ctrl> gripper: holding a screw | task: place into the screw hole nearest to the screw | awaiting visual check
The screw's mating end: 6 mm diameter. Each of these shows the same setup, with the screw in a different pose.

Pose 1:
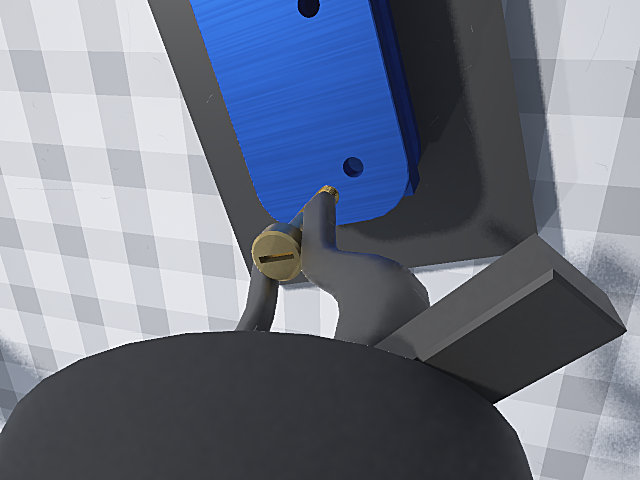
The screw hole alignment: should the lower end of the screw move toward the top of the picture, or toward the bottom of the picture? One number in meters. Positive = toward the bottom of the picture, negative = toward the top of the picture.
0.0000
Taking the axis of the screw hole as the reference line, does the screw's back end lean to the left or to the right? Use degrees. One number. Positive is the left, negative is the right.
0.0
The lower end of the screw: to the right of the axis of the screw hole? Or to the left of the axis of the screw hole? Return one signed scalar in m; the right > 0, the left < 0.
0.0000
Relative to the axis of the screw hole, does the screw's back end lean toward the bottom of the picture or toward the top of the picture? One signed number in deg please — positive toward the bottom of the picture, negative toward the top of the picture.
0.0
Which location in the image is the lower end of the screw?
[329, 195]
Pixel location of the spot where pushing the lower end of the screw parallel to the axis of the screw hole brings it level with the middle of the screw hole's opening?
[353, 167]
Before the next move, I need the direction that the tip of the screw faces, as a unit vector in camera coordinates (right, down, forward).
[0.28, -0.41, 0.87]
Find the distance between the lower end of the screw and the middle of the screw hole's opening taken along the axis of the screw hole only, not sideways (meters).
0.0271 m

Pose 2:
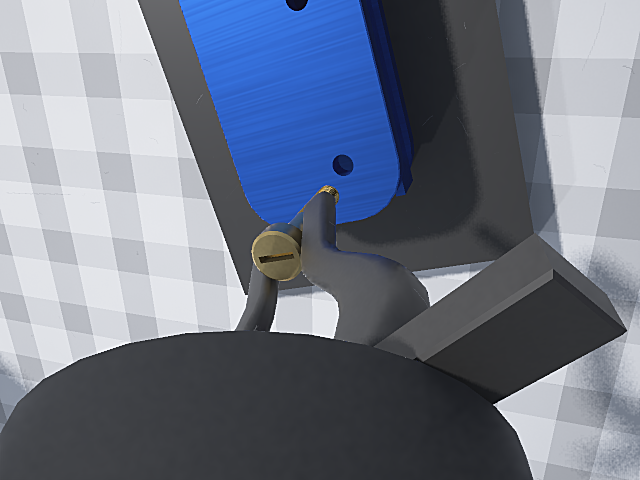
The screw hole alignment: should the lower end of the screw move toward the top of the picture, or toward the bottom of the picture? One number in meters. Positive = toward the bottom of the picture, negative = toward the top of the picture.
-0.0027
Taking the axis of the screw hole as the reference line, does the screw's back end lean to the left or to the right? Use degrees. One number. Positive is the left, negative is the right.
-0.3
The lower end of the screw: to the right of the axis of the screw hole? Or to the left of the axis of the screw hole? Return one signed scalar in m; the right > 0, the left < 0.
+0.0021
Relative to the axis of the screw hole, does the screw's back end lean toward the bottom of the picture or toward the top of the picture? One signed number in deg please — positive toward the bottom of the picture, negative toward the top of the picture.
+2.0
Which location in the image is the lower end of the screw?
[329, 195]
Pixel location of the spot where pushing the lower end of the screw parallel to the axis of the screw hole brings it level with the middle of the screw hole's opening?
[349, 174]
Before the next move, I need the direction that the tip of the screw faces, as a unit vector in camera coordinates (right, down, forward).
[0.28, -0.41, 0.87]
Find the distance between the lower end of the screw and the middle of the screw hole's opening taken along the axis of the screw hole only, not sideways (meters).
0.0219 m

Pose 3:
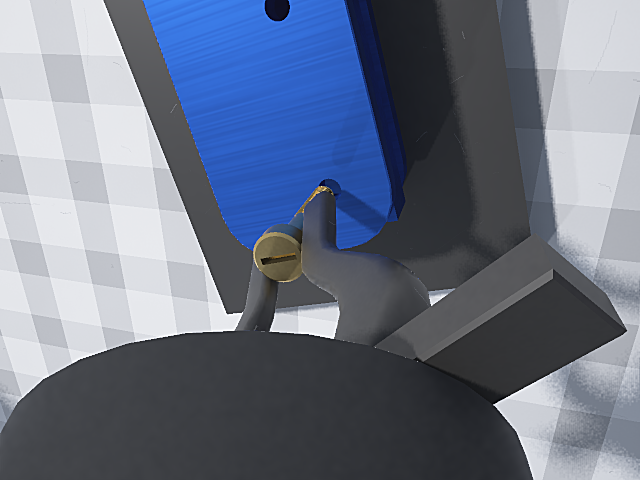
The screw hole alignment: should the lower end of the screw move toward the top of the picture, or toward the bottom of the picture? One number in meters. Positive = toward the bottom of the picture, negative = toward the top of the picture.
+0.0001
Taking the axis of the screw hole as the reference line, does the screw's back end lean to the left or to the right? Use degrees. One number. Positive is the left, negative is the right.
-2.0
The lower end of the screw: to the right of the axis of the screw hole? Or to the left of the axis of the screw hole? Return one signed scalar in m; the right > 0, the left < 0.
-0.0002
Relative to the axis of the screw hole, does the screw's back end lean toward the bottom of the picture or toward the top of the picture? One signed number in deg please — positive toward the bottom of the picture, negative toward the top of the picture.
0.0
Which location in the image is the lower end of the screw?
[323, 196]
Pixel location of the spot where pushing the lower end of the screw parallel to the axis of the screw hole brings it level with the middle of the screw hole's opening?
[328, 189]
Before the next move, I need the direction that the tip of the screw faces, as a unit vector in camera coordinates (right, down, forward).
[0.24, -0.42, 0.88]
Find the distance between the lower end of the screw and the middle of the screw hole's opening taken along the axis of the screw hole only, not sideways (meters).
0.0051 m

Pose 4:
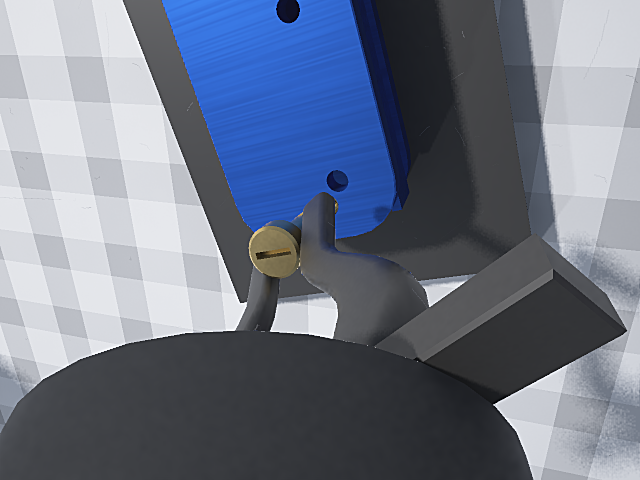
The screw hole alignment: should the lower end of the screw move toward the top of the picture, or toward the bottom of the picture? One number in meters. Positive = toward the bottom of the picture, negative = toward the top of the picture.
-0.0018
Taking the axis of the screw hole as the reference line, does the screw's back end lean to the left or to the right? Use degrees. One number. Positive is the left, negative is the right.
+0.7
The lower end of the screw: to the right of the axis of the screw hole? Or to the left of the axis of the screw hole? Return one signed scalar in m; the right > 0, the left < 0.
+0.0019
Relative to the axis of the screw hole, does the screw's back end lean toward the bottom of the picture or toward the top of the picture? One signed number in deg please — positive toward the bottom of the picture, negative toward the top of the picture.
-5.5
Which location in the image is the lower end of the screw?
[328, 205]
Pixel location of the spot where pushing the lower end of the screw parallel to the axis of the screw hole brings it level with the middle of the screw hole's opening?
[343, 187]
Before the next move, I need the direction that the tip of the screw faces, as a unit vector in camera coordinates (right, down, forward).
[0.29, -0.32, 0.90]
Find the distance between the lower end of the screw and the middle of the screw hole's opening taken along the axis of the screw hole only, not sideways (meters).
0.0158 m

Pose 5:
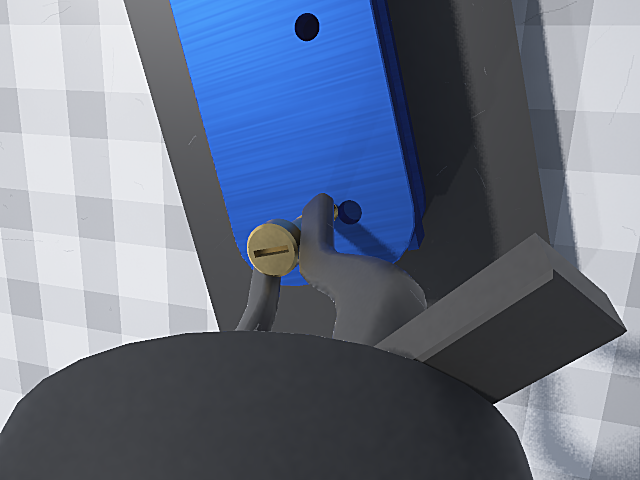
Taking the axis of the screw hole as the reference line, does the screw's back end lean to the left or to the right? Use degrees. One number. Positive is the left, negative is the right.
+1.6
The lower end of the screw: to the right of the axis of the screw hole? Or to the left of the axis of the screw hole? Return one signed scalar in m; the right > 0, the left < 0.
-0.0059
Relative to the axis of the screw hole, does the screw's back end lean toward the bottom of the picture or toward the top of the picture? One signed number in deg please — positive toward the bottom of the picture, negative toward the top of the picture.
+1.7
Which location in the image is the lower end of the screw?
[328, 211]
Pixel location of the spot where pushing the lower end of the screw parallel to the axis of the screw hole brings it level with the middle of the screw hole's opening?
[328, 211]
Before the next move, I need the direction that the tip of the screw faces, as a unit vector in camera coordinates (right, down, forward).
[0.30, -0.27, 0.91]
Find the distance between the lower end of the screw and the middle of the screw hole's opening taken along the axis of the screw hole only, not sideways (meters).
0.0003 m

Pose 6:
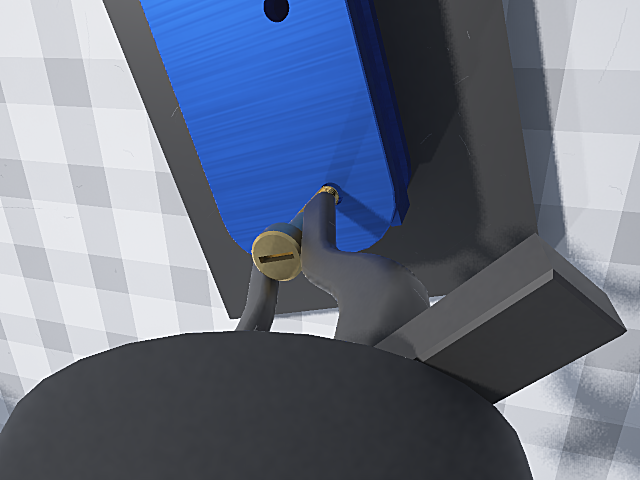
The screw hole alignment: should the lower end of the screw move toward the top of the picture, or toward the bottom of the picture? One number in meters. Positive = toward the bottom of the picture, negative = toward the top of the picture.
+0.0002
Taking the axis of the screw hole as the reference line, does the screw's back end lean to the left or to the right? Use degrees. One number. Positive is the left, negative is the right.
-0.2
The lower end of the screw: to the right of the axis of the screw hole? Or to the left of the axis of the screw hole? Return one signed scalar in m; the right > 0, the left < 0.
-0.0002
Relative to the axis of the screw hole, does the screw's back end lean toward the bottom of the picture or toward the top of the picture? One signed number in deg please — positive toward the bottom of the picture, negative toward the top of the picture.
-0.2
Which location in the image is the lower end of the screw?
[328, 196]
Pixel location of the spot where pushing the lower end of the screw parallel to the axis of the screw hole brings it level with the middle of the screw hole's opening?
[330, 193]
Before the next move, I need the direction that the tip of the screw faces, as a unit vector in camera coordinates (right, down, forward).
[0.28, -0.41, 0.87]
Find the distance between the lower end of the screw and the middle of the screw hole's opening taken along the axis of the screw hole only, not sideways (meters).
0.0019 m

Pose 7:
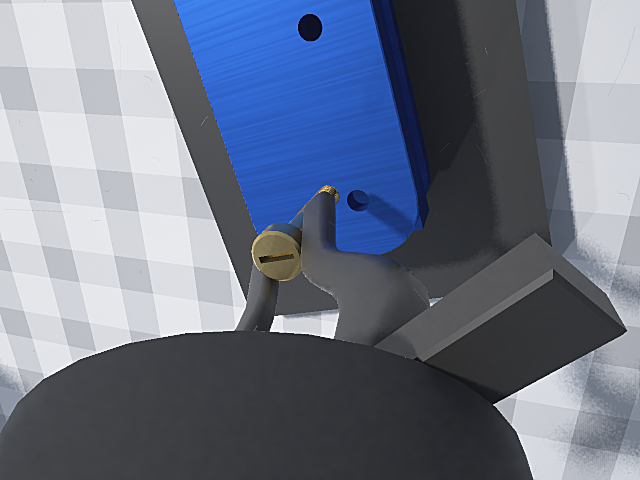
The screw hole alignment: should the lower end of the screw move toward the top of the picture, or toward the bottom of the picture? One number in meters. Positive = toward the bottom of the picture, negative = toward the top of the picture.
+0.0052
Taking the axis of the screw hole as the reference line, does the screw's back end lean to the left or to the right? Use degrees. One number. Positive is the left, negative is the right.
0.0
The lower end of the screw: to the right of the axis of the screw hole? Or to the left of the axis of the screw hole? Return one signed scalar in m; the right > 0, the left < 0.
-0.0053
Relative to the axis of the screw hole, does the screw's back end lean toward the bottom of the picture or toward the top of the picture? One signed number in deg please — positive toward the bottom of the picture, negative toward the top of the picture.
0.0
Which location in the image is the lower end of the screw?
[329, 195]
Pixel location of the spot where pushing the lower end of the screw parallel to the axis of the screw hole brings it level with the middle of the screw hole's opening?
[340, 181]
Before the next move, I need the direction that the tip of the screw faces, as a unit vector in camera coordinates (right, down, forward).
[0.28, -0.41, 0.87]
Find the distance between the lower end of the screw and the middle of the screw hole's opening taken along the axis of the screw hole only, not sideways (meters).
0.0120 m

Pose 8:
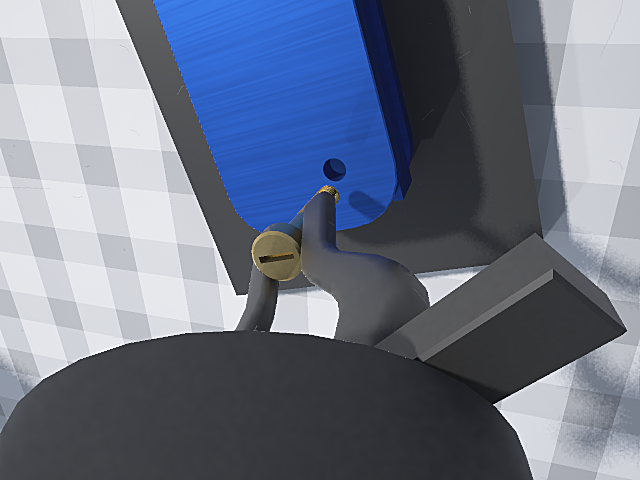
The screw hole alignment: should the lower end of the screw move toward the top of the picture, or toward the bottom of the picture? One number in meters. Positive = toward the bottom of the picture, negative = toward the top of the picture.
-0.0045
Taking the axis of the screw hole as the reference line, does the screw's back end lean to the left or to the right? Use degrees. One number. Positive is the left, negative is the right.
-0.3
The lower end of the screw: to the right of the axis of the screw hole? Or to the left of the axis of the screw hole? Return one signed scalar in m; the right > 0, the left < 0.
+0.0008
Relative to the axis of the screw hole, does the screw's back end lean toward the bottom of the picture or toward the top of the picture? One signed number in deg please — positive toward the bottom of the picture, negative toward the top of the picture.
-2.0
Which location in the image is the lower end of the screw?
[329, 195]
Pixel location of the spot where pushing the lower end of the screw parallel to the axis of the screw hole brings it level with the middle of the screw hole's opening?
[337, 185]
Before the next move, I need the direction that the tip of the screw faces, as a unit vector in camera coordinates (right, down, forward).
[0.28, -0.41, 0.87]
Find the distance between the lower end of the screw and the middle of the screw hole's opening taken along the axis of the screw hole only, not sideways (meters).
0.0078 m
